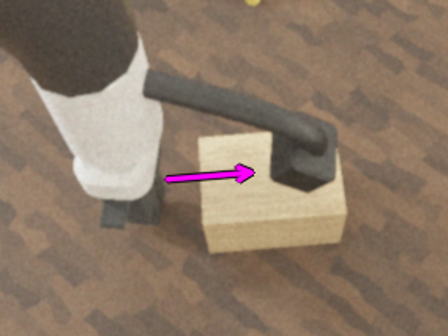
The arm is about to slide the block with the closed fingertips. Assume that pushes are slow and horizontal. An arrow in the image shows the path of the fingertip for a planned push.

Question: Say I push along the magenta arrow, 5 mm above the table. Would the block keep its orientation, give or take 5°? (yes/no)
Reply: no

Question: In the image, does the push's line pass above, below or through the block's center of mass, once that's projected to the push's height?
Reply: Above it

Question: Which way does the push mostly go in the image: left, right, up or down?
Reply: right

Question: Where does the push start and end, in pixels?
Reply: From (167, 179) to (251, 172)
